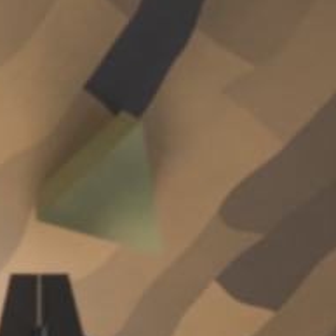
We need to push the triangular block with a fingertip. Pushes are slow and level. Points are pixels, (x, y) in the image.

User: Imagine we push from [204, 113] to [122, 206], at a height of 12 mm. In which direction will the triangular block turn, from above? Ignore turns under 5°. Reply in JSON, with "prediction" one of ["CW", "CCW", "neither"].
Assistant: {"prediction": "CW"}
